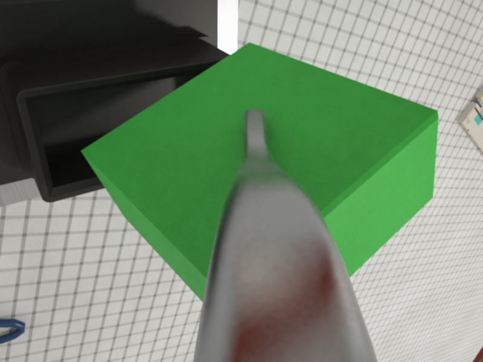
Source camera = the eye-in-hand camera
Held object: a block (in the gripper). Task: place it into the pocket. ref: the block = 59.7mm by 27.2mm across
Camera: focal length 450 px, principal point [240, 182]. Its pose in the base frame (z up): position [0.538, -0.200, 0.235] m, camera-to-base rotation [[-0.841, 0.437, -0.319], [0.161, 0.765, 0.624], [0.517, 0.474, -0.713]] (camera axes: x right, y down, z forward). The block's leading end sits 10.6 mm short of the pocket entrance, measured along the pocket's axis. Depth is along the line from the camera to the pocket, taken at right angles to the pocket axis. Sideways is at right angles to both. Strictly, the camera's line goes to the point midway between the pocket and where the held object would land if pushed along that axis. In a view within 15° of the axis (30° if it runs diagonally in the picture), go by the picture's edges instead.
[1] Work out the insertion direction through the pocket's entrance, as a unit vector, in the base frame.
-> [0.00, 0.00, -1.00]
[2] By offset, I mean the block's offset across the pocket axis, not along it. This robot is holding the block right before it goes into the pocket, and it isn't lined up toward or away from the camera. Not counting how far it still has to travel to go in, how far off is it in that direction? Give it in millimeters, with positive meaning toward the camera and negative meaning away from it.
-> -3.4 mm
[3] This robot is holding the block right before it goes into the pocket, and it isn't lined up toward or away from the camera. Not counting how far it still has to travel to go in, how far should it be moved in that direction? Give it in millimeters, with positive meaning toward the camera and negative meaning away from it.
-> +3.4 mm
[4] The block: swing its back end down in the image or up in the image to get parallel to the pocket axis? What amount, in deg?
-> Down, 6°
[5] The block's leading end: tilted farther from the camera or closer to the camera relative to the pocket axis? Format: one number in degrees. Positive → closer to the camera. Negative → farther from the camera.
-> +4
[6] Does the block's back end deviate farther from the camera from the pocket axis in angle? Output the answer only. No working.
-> Yes
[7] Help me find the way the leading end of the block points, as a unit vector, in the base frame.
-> [0.12, -0.02, -0.99]
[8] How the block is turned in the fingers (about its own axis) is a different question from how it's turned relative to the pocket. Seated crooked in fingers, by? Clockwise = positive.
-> -18°
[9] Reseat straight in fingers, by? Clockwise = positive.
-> +18°
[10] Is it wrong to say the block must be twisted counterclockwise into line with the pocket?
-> Yes
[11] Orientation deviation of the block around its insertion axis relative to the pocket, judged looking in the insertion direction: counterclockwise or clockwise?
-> counterclockwise
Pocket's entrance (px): [145, 127]
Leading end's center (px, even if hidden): [185, 128]
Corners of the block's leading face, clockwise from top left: [84, 150], [245, 45], [263, 111], [124, 211]
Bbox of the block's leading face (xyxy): [84, 45, 263, 211]
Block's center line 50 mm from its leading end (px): [299, 204]
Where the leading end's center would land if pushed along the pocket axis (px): [171, 115]
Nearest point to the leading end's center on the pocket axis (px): [158, 141]
